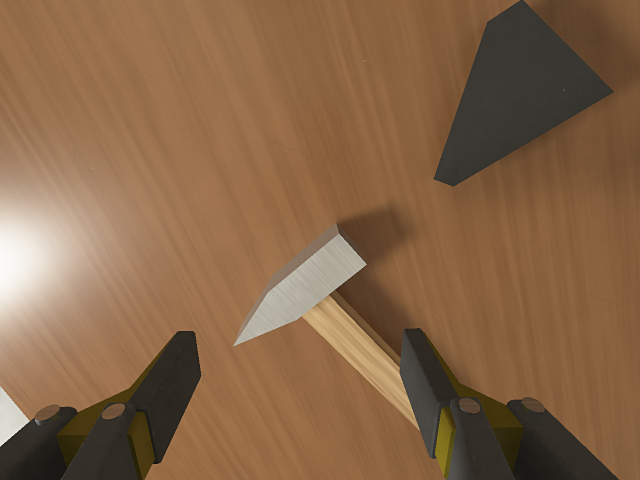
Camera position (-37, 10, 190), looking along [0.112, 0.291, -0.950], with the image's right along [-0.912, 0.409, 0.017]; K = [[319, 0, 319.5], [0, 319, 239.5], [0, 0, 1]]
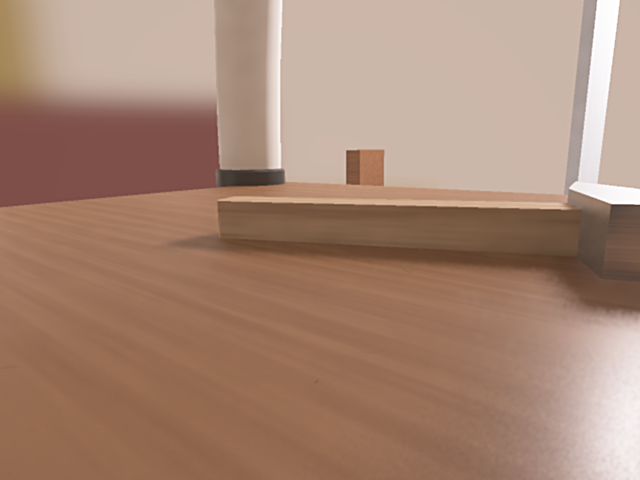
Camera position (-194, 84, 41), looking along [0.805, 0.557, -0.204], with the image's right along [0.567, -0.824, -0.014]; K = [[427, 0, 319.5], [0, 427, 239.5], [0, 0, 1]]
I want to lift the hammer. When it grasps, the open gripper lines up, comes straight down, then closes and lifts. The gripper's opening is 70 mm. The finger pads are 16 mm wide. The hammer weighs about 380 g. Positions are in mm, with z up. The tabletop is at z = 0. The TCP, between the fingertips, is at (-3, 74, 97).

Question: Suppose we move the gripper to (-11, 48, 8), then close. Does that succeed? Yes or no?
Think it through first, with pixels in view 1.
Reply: Open fingertips: (239, 217) and (359, 216)
Their height above the table: 8 mm
Way in: clear.
The fingers overlap it by 16 mm from their tips.
They only catch its edge, so the first finger pushes it aside.
Answer: No
